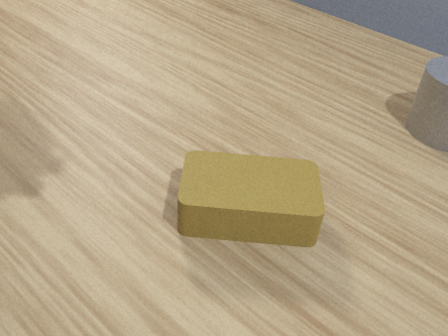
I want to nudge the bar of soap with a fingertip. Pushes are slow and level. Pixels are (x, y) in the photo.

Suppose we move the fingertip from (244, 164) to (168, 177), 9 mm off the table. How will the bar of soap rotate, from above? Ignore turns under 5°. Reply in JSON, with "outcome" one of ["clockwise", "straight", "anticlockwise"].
{"outcome": "anticlockwise"}

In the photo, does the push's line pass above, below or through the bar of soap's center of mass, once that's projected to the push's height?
Above it

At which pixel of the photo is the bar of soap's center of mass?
(249, 196)

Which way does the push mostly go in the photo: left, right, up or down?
left
